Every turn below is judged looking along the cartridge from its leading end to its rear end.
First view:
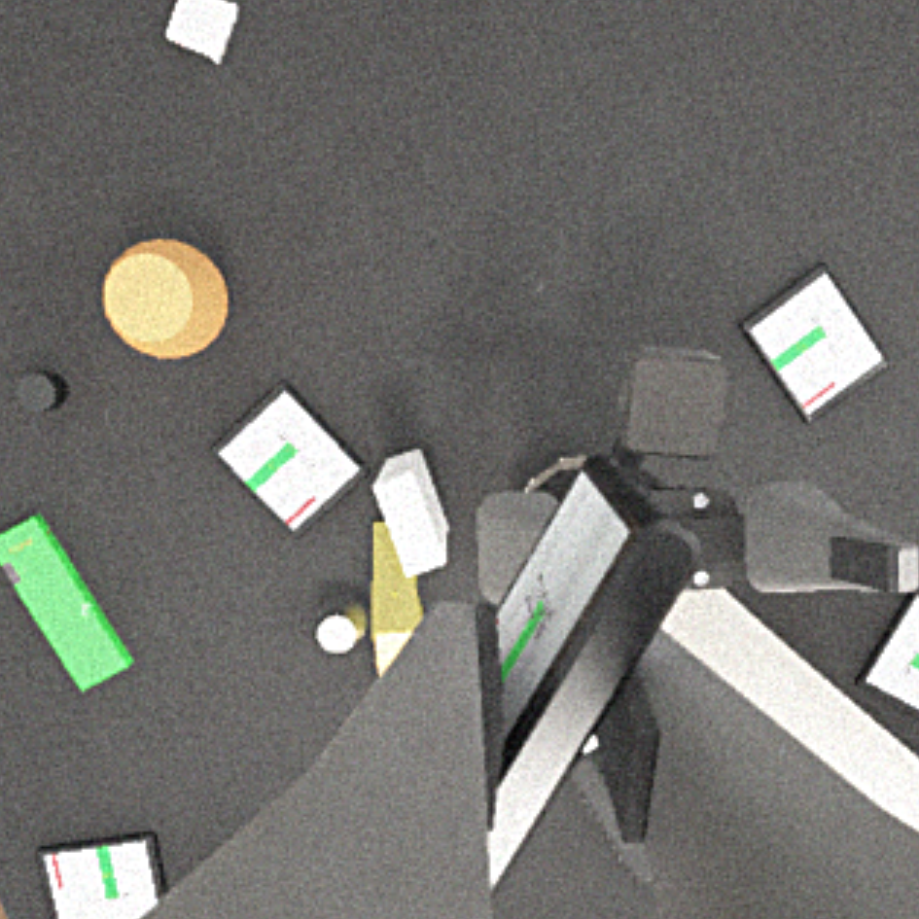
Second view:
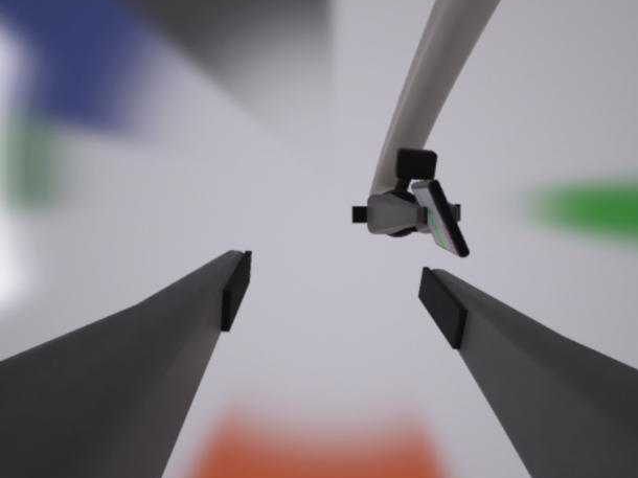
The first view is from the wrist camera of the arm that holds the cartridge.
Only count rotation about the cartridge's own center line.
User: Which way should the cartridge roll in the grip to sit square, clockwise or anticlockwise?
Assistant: Clockwise

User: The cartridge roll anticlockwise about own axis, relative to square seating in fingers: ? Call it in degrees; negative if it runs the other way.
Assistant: 24
